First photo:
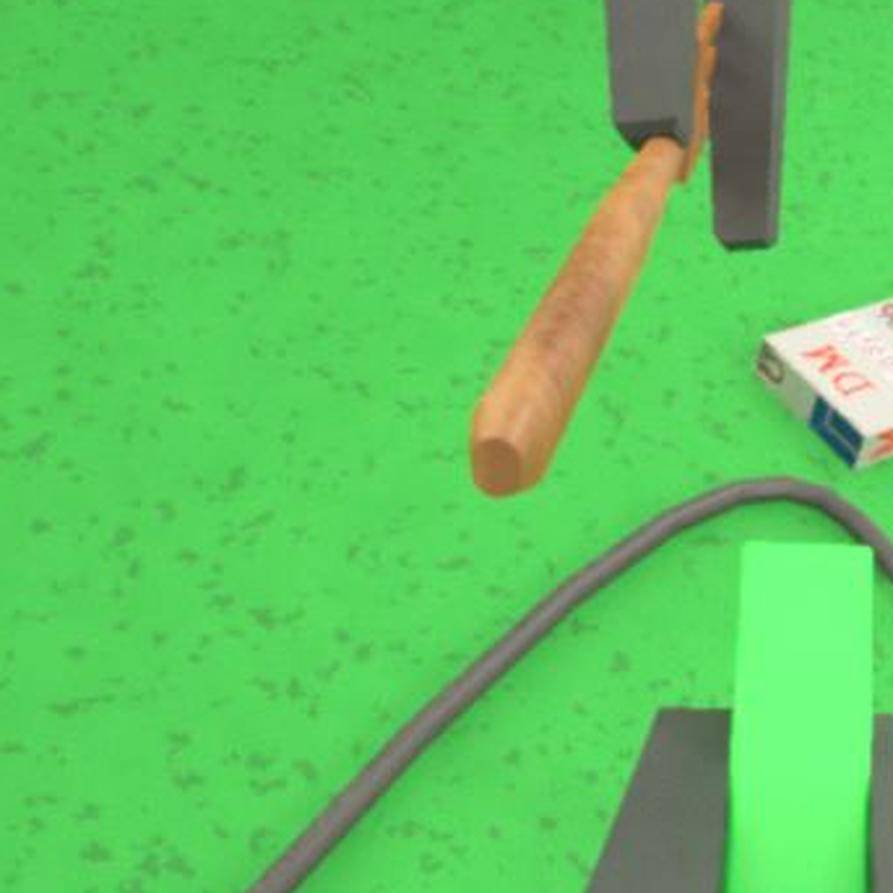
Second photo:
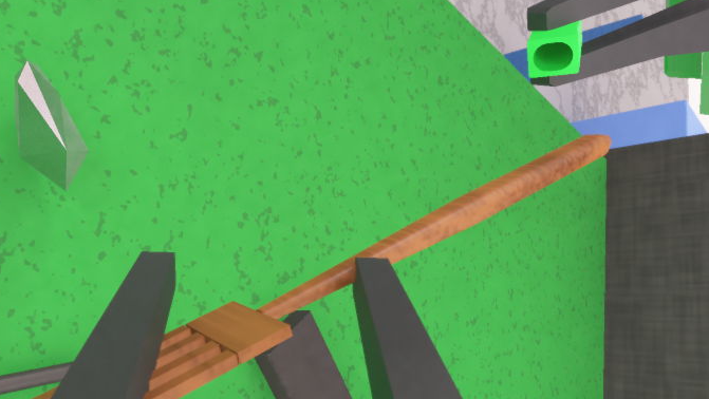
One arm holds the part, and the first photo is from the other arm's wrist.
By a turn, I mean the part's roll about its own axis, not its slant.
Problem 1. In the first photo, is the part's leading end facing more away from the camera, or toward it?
toward

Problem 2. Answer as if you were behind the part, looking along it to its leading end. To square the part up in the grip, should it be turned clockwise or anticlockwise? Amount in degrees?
clockwise, 27°

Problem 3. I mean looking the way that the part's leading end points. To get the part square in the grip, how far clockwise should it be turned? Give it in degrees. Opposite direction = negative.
27

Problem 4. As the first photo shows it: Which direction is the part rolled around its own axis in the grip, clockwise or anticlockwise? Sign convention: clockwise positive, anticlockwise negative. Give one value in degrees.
27
